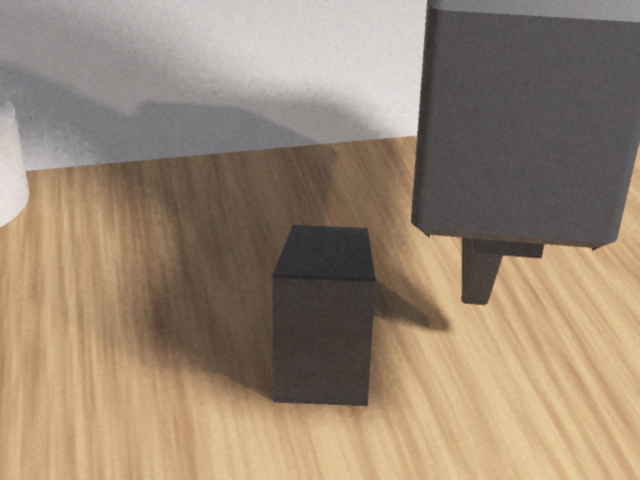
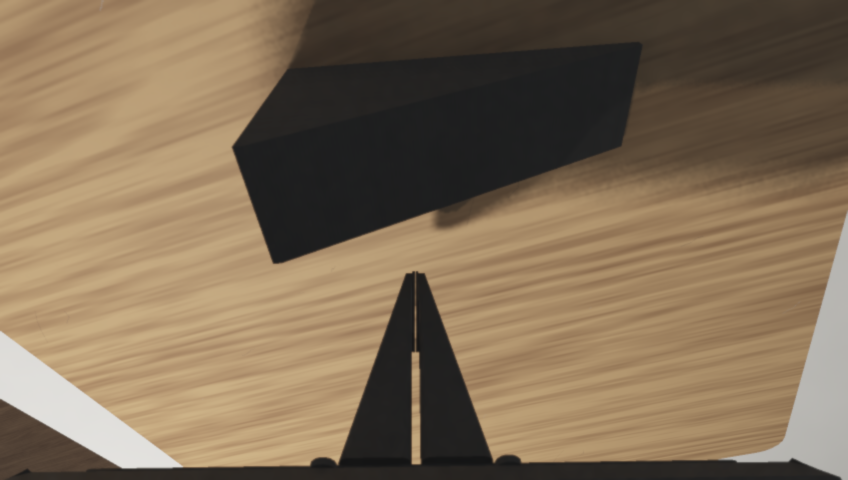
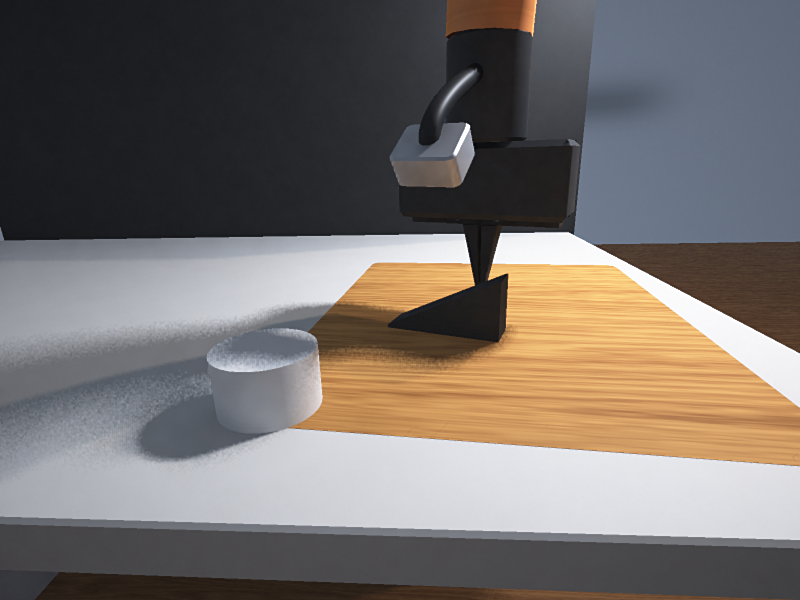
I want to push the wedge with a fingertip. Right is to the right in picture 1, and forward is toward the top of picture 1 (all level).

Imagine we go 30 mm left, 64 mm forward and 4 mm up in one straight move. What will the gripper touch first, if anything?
Nothing
